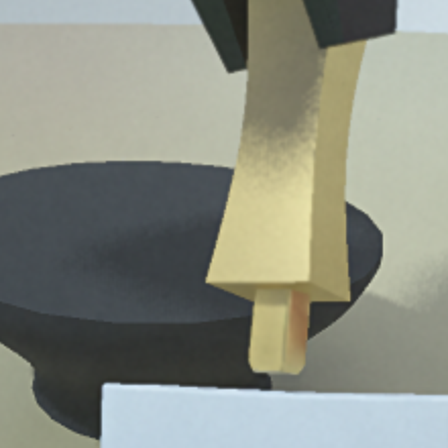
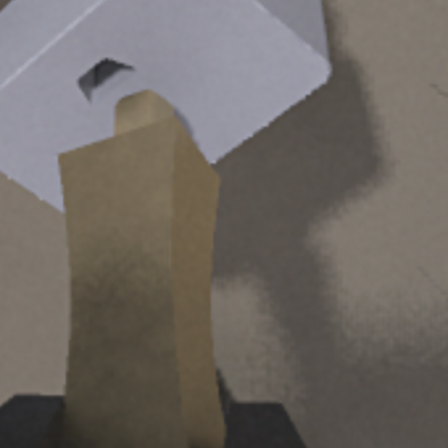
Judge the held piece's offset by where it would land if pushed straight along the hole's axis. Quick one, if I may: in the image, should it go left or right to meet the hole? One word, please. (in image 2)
left
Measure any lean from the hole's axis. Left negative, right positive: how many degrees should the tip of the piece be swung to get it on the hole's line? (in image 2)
3°
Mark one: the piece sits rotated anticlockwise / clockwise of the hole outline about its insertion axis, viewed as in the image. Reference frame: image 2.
clockwise
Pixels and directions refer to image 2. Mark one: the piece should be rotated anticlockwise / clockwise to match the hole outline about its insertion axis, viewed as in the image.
anticlockwise
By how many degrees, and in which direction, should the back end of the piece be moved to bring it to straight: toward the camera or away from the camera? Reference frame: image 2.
5°, toward the camera
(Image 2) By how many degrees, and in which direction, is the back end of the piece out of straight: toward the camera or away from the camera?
5°, away from the camera
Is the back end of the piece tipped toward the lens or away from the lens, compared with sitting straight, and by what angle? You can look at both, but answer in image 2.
Away from the lens, 5°
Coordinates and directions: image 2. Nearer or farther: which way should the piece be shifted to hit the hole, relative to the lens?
Nearer
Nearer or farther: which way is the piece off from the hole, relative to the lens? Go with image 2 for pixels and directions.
Farther
